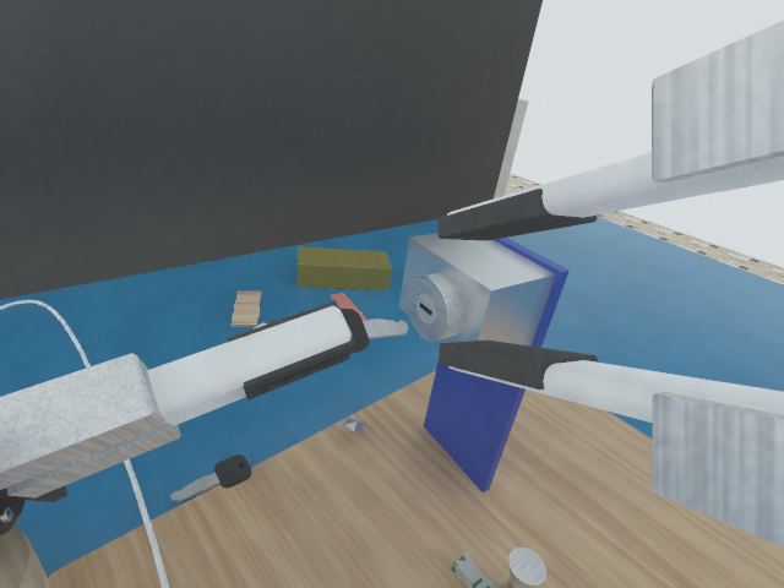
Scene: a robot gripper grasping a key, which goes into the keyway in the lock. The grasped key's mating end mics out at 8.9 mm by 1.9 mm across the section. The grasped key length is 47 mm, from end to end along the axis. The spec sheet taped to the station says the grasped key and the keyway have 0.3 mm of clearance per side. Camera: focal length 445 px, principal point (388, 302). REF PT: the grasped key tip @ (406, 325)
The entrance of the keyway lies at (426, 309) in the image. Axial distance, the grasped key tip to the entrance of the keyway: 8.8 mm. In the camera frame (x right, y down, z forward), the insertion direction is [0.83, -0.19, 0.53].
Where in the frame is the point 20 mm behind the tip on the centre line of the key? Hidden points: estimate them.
(375, 328)

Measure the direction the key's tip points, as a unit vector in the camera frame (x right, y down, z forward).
[0.73, -0.02, 0.69]

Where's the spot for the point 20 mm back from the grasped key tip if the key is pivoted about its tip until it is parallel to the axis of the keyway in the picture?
(370, 335)

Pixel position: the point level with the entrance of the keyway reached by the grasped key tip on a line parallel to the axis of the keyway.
(420, 321)

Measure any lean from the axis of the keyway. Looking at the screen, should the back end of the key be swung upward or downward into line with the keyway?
downward

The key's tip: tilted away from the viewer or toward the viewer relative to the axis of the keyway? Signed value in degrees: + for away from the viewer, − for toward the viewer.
12

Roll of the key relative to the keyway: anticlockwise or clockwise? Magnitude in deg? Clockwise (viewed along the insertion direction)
33° clockwise

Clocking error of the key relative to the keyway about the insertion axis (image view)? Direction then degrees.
CW 33 deg

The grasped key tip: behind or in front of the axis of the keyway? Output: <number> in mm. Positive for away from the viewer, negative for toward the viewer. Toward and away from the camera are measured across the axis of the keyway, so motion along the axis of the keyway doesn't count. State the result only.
7.2

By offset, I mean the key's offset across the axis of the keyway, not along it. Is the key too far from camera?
Yes
